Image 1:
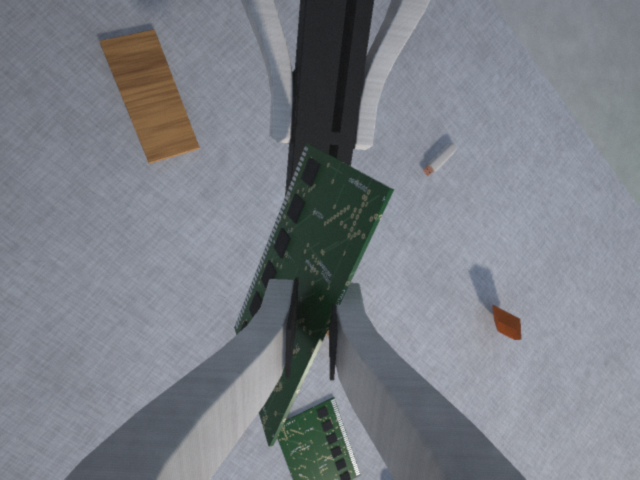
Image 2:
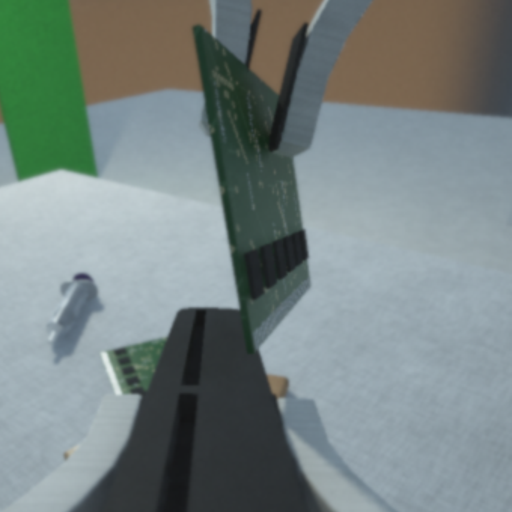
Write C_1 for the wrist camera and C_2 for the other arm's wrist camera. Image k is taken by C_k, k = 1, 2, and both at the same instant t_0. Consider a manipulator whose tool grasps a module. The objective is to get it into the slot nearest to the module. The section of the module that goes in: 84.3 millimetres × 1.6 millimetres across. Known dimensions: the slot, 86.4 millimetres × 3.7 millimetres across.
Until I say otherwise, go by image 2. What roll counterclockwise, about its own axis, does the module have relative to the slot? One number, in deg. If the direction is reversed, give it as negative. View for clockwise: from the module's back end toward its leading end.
-17
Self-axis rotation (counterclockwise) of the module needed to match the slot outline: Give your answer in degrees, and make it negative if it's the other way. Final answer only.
17
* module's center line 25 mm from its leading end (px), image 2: (273, 217)
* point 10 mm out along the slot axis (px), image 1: (326, 252)
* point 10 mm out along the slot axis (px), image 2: (197, 301)
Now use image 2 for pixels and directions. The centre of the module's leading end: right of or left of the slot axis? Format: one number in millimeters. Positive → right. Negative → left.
24.4
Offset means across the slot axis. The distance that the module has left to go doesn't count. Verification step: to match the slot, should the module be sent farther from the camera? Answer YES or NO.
YES
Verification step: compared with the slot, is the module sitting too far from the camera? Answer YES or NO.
NO
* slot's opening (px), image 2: (197, 337)
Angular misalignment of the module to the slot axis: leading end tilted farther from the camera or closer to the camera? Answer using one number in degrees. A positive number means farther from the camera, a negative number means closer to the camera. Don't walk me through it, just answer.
-1
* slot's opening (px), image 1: (322, 243)
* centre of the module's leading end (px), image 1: (269, 242)
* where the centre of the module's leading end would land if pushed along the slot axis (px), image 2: (285, 342)
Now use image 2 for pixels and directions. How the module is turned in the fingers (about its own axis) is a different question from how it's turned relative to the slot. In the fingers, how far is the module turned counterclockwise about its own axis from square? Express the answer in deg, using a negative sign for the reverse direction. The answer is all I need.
-22
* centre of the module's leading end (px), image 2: (287, 311)
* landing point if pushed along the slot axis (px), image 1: (268, 234)
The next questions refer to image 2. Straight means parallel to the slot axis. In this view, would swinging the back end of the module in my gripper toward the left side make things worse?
Yes
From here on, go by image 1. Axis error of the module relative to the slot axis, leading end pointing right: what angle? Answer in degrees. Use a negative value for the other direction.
-10
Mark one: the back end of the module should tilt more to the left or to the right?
left
